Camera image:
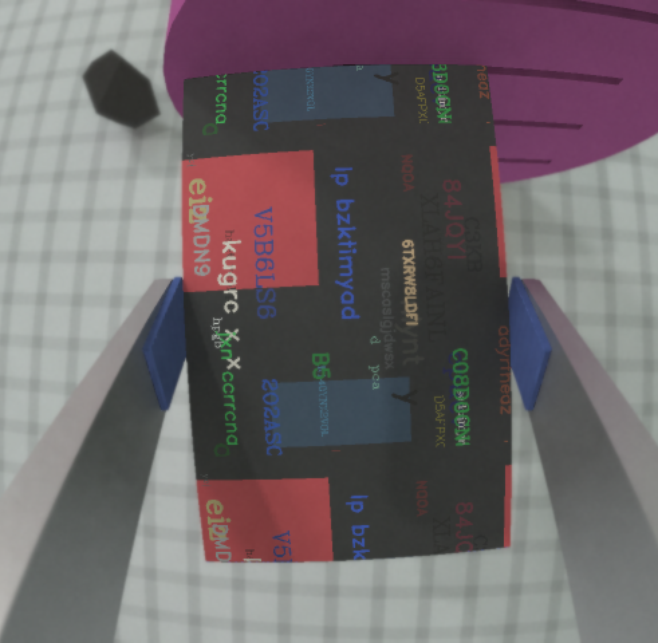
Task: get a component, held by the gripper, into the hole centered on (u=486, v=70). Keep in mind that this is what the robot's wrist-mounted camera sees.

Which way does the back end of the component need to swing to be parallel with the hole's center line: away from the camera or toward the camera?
toward

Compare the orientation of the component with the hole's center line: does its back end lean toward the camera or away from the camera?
away

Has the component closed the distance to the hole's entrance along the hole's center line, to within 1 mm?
yes
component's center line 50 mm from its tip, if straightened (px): (343, 355)
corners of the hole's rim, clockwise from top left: (332, 64), (623, 78), (617, 85), (333, 72)
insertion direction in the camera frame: [-0.03, -0.99, 0.12]
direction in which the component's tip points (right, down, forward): [-0.05, -1.00, 0.00]

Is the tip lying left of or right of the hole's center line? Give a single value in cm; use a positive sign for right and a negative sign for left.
-2.7

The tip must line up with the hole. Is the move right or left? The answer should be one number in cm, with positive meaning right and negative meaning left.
2.7

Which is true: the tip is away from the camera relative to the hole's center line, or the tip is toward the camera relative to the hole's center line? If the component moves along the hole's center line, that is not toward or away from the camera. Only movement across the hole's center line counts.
toward

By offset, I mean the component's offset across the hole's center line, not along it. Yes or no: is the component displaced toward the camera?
Yes
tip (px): (335, 66)
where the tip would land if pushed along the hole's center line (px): (335, 63)
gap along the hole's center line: 0.1 cm
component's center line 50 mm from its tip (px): (348, 354)
